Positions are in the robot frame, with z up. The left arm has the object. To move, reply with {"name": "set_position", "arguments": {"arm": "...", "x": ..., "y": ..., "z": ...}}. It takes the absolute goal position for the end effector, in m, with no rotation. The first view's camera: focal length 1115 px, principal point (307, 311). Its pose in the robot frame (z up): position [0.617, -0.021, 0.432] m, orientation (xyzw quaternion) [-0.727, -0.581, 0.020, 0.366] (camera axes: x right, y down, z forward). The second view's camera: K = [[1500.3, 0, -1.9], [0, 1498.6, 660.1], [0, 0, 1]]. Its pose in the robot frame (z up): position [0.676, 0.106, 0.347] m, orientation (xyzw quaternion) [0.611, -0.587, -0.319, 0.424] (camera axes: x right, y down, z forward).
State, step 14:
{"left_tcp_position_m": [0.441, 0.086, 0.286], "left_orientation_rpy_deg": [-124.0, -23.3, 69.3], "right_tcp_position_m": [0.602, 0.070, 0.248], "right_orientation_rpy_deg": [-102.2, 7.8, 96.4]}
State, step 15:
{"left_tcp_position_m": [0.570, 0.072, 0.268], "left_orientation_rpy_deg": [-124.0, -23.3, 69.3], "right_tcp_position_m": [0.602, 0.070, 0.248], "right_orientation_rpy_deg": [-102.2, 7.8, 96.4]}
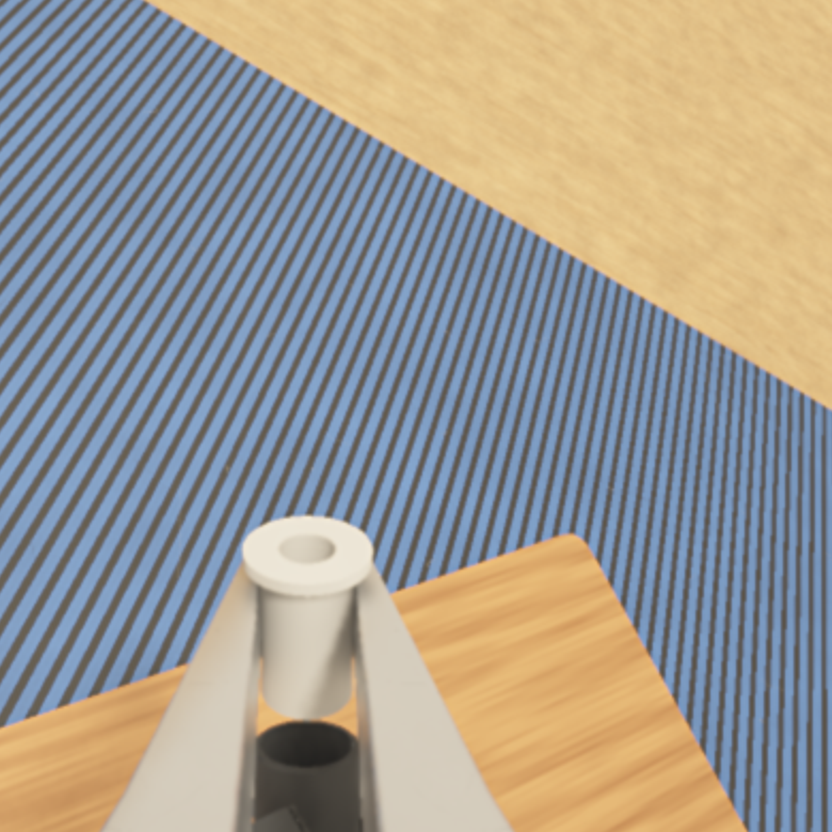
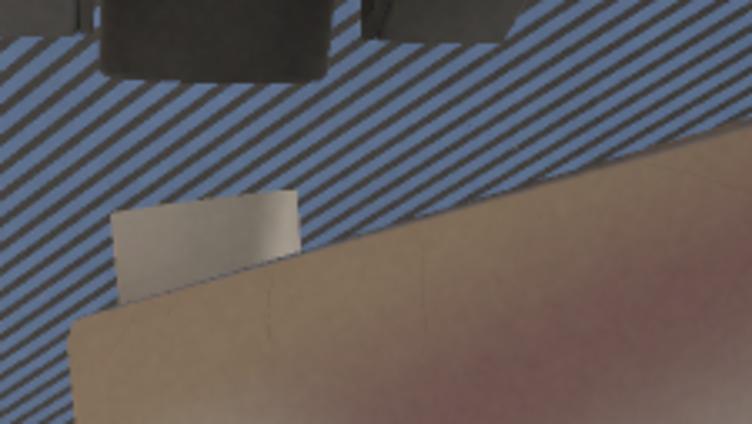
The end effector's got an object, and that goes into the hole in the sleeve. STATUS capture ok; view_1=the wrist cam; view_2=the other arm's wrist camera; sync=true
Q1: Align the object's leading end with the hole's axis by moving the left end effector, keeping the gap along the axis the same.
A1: {"name": "set_position", "arguments": {"arm": "left", "x": 0.570, "y": 0.072, "z": 0.268}}

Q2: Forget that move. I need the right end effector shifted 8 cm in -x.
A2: {"name": "set_position", "arguments": {"arm": "right", "x": 0.522, "y": 0.070, "z": 0.248}}
